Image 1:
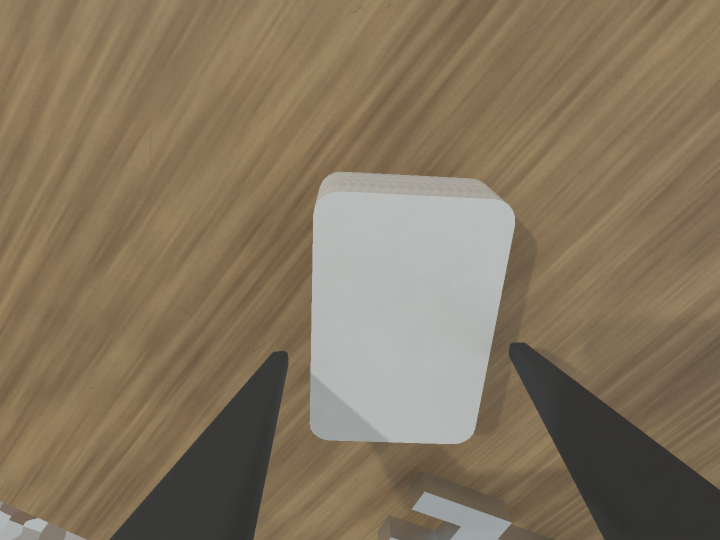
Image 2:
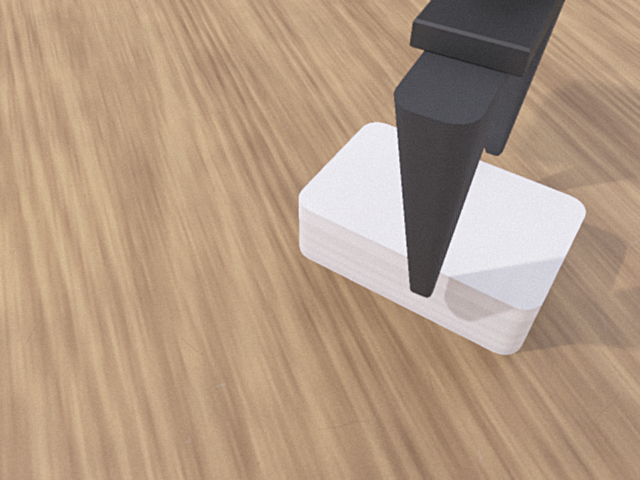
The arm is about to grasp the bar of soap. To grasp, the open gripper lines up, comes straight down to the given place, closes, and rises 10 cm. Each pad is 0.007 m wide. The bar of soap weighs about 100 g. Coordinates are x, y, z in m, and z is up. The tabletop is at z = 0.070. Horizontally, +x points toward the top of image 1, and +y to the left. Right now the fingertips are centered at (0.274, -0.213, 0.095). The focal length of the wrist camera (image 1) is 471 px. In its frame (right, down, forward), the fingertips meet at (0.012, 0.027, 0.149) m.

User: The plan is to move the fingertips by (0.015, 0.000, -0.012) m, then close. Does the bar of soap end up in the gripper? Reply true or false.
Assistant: true
